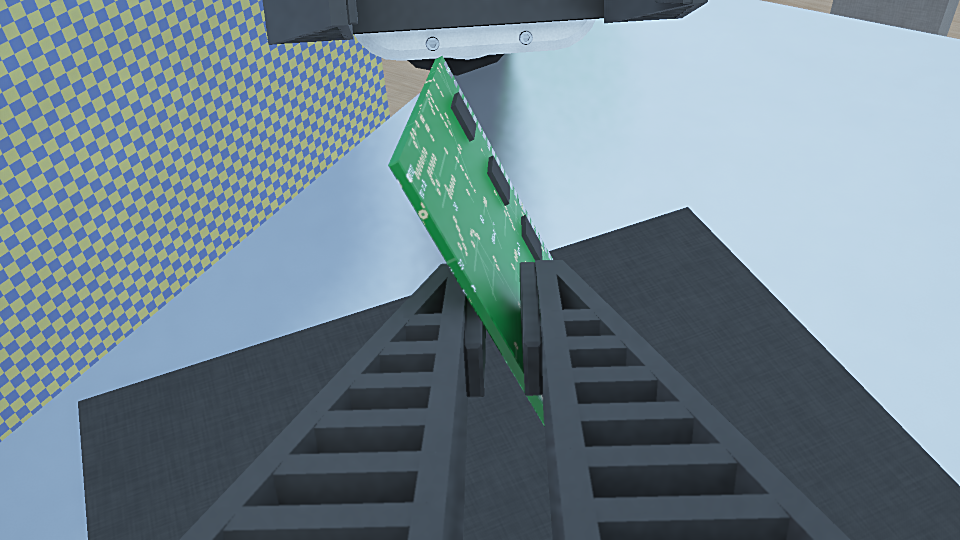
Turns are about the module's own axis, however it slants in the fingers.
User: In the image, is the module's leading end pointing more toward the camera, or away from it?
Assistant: away
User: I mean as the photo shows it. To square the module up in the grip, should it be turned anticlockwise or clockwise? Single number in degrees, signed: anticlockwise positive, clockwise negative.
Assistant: -26
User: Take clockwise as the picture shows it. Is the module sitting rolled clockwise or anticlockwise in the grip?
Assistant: anticlockwise
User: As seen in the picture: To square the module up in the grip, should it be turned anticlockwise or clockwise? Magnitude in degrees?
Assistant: clockwise, 26°
